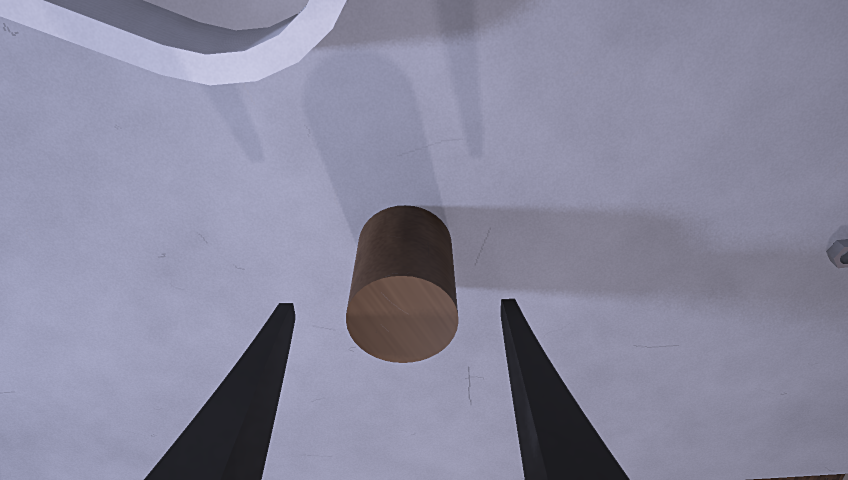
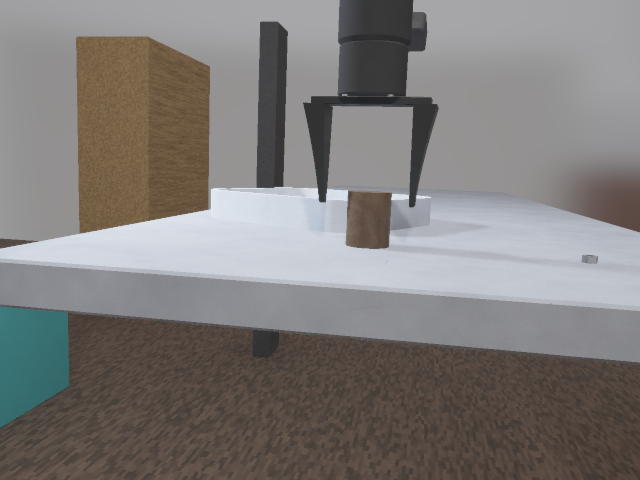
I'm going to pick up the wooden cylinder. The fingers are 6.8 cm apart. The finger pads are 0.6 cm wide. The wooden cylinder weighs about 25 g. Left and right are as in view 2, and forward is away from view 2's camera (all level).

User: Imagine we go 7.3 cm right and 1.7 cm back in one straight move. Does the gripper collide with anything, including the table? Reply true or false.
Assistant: true
